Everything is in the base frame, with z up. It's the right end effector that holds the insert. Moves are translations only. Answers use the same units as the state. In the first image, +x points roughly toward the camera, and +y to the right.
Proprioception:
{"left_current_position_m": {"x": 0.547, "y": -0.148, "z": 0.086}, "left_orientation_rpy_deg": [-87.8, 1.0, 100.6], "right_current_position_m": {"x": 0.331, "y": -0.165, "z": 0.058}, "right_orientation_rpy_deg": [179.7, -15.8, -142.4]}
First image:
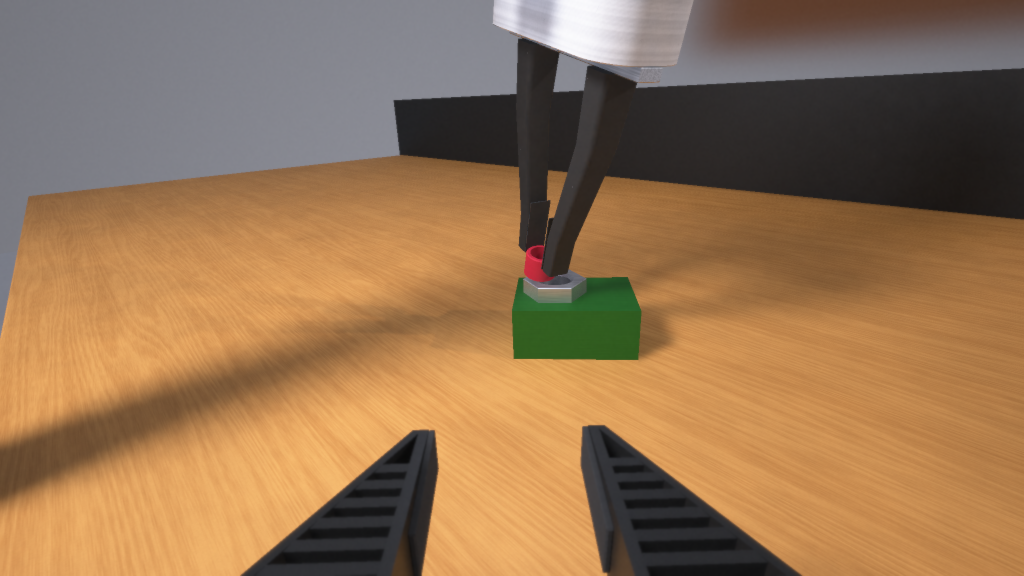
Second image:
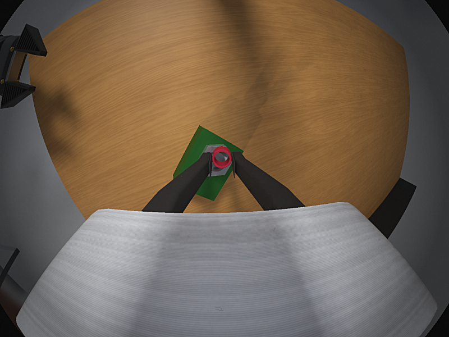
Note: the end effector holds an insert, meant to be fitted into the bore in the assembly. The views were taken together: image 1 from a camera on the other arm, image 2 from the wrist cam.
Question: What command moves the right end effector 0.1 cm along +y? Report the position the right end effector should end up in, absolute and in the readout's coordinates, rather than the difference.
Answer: {"x": 0.331, "y": -0.164, "z": 0.058}
